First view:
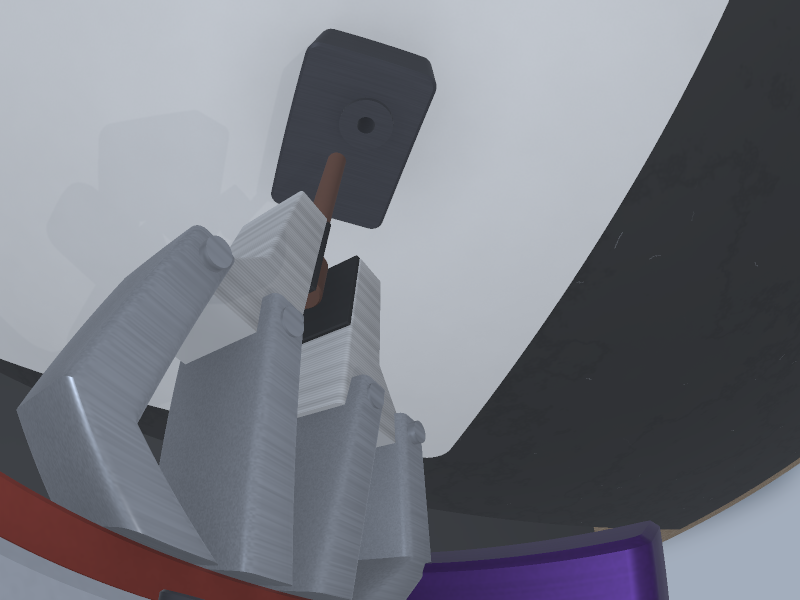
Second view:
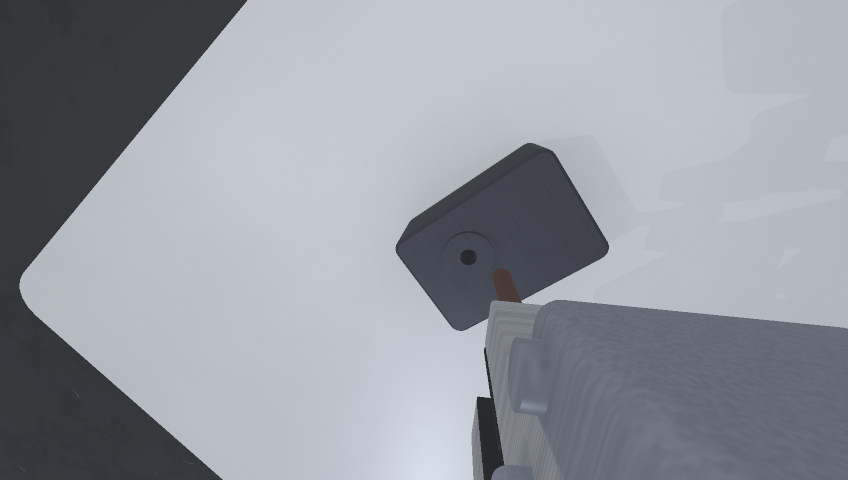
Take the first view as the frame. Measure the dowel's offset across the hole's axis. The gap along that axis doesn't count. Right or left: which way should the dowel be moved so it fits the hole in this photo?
right

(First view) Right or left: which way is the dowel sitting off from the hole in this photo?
left

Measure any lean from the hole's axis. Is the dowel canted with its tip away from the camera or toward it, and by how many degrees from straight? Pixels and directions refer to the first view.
Tip toward the camera, 3°

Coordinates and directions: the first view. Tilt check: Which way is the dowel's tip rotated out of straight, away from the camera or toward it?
The tip is rotated 3° toward the camera.

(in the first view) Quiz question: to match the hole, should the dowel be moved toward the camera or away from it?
Toward it

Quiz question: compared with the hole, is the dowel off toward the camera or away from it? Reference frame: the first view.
Away from it
